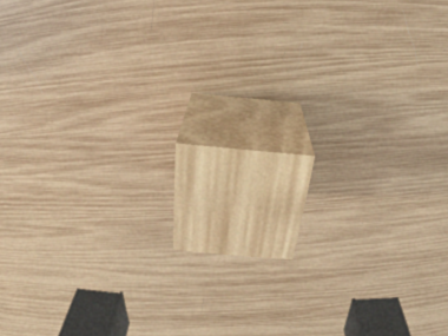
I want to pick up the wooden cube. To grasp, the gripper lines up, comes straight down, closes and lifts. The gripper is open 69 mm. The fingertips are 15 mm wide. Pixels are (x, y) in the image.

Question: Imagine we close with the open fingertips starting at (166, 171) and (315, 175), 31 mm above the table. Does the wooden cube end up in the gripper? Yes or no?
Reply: Yes
